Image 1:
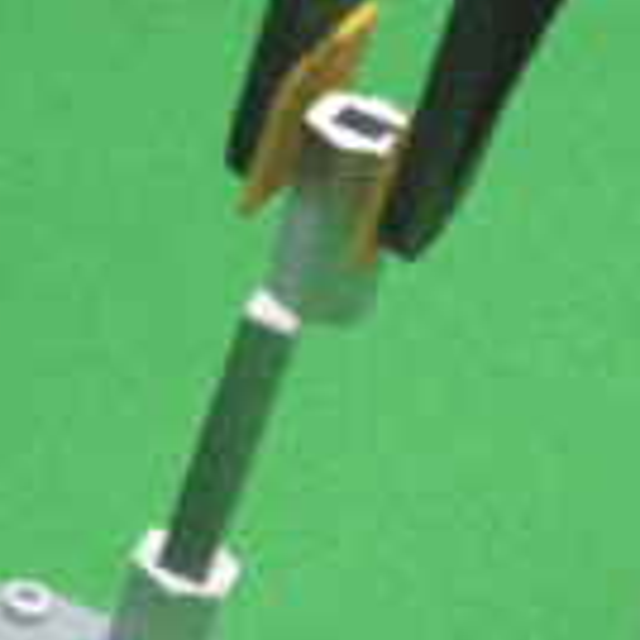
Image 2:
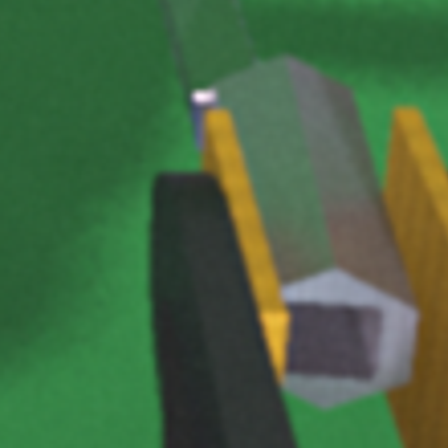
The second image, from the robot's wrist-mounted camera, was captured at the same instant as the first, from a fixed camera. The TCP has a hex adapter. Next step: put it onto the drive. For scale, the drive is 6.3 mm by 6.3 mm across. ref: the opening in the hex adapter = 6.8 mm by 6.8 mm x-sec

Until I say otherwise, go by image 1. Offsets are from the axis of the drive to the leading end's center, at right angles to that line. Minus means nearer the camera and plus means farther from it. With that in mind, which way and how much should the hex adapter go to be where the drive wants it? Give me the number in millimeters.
-1.7 mm
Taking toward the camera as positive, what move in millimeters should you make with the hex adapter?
1.7 mm
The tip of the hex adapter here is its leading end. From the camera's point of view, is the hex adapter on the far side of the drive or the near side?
The far side
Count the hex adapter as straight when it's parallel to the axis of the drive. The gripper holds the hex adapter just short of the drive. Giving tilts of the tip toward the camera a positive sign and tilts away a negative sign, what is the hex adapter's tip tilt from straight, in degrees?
+3°
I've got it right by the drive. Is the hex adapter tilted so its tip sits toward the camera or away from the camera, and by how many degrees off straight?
Tip toward the camera, 3°
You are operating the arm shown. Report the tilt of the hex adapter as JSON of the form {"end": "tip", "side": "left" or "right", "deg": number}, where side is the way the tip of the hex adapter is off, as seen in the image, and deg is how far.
{"end": "tip", "side": "right", "deg": 5}
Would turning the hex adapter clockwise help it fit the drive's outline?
No.
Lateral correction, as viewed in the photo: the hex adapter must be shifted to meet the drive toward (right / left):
Left
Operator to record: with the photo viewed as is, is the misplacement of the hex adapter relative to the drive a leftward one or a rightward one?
Rightward
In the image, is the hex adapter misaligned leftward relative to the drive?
No
